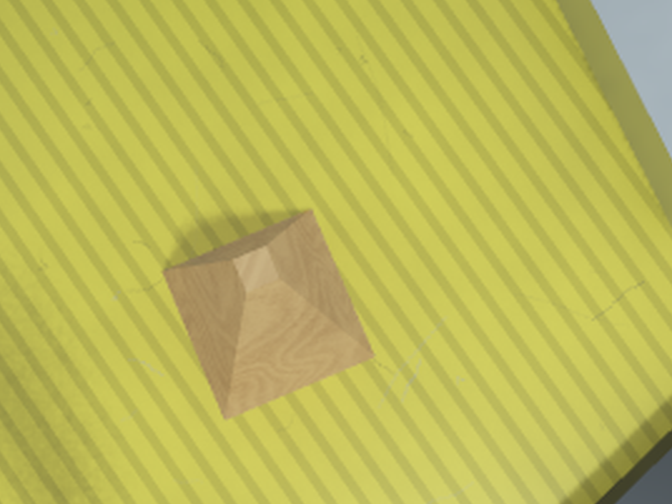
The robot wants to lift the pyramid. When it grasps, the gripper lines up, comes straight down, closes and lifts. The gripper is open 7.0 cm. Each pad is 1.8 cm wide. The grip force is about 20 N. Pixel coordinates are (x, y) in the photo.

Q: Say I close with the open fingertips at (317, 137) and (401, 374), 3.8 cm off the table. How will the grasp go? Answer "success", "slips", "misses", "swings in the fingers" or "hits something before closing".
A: misses
